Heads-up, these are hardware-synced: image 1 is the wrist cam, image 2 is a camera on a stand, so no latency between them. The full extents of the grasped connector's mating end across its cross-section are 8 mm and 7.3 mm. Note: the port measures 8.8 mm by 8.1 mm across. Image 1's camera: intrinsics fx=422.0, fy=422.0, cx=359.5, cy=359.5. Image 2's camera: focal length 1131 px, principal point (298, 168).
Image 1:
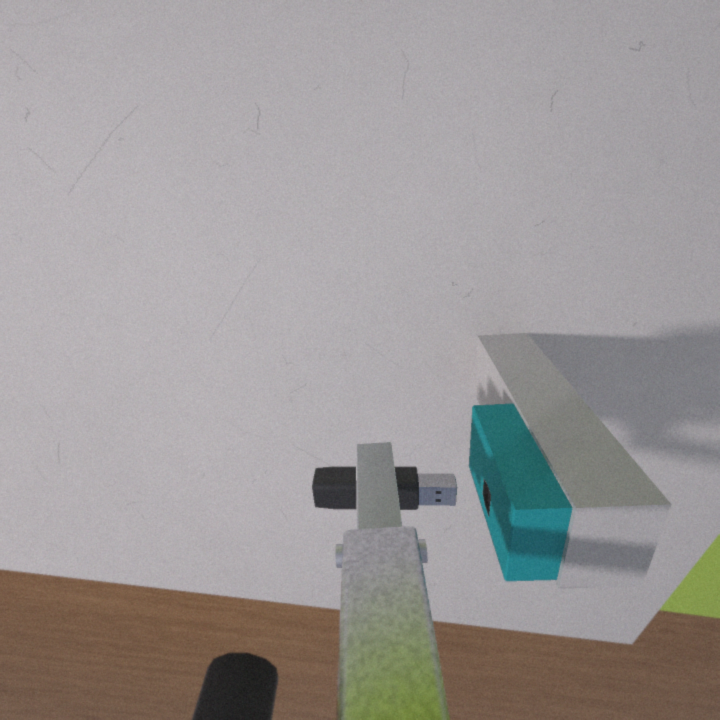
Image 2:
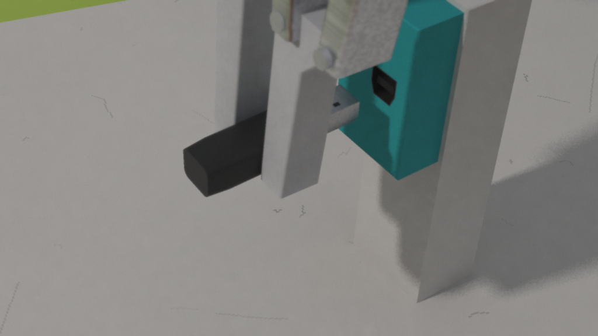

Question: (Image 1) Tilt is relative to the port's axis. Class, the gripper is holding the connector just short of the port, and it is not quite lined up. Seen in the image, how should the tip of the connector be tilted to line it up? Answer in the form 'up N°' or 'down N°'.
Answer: up 2°
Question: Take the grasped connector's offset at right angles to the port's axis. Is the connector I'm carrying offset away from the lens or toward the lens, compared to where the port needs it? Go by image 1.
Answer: It's offset away from the lens.
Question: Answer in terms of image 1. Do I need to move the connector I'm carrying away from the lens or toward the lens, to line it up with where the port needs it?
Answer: I need to move it toward the lens.
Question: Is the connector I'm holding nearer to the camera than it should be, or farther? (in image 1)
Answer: It's farther than it should be.
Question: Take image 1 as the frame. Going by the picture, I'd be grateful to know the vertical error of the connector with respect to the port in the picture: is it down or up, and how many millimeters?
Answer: Up, 3 mm
